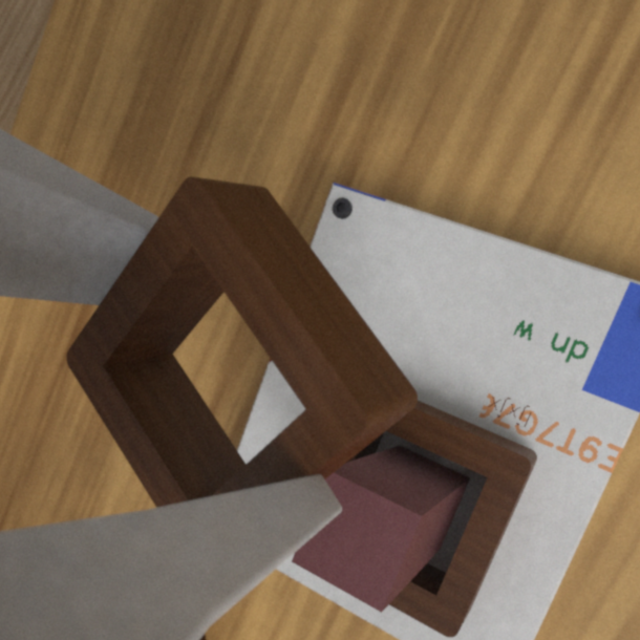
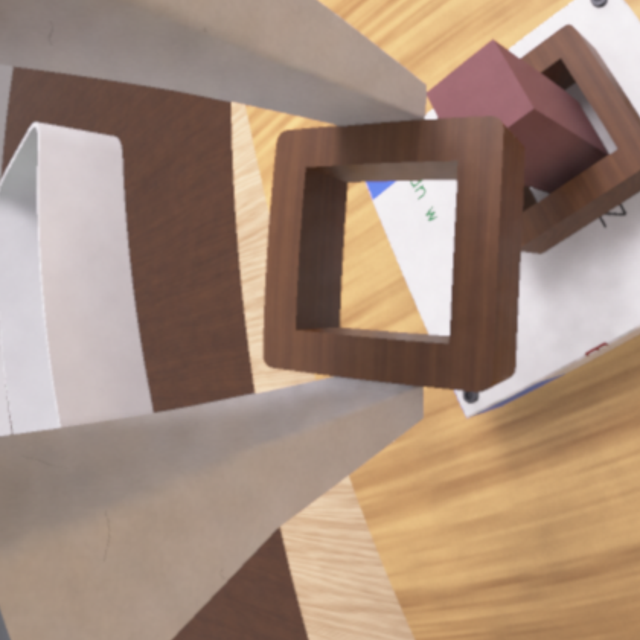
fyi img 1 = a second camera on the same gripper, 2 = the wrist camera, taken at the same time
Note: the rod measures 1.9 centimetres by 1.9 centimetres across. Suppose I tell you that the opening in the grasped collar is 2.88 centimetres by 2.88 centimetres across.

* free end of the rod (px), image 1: [353, 540]
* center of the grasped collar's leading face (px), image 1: [259, 369]
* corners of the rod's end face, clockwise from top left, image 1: [326, 469], [421, 516], [381, 612], [291, 561]
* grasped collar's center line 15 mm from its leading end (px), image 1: [197, 384]
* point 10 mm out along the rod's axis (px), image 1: [332, 554]
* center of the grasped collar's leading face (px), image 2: [409, 256]
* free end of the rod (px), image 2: [476, 99]
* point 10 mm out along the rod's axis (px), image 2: [448, 85]
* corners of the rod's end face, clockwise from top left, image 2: [425, 93], [492, 38], [533, 108], [459, 163]
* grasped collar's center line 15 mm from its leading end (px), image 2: [373, 249]
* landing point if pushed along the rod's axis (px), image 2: [439, 258]
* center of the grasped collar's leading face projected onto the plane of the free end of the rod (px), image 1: [285, 370]
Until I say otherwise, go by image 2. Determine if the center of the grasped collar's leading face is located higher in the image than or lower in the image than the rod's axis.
lower
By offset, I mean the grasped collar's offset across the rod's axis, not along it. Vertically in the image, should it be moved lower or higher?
Higher
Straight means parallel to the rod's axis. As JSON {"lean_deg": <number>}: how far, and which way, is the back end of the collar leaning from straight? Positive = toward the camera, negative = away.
{"lean_deg": 13}
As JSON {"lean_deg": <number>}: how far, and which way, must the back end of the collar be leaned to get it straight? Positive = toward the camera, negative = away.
{"lean_deg": -13}
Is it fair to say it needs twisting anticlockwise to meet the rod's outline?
Yes
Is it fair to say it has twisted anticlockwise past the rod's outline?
No
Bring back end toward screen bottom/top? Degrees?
Toward screen bottom, 5°
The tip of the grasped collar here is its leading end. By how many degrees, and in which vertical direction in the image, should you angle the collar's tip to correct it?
5° up
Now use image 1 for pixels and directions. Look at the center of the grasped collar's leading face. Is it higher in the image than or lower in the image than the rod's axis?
higher
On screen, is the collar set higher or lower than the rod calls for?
higher
